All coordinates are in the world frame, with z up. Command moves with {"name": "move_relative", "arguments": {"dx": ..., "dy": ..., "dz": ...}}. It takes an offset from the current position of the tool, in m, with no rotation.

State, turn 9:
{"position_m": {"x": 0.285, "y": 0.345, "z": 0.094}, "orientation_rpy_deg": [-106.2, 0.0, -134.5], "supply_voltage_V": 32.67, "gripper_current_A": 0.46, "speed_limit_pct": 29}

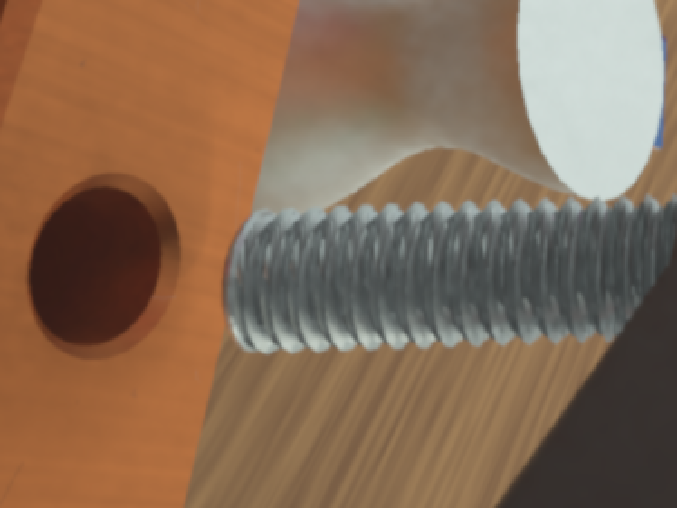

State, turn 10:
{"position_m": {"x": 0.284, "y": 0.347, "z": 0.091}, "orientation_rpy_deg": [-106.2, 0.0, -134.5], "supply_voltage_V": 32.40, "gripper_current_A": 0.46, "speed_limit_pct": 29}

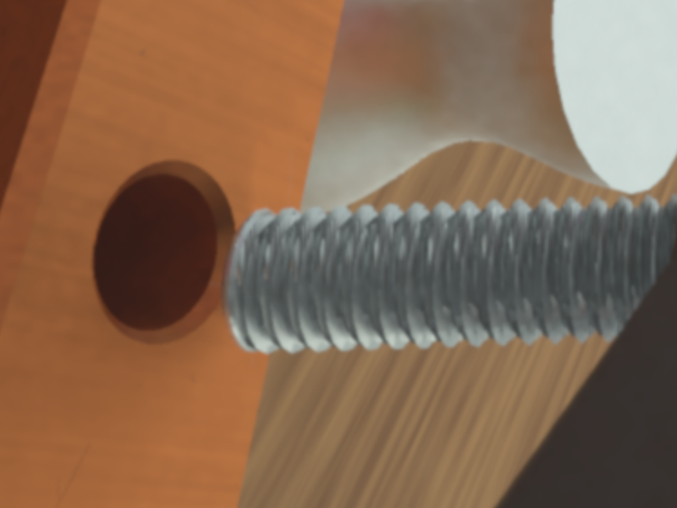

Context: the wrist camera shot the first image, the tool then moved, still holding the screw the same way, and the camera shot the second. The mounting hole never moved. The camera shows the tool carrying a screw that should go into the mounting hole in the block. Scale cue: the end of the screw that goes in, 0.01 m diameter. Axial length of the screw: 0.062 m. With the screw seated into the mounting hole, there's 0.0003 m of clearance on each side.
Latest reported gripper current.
0.46 A
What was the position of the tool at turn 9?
{"x": 0.285, "y": 0.345, "z": 0.094}
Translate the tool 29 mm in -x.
{"name": "move_relative", "arguments": {"dx": -0.029, "dy": 0.000, "dz": 0.000}}
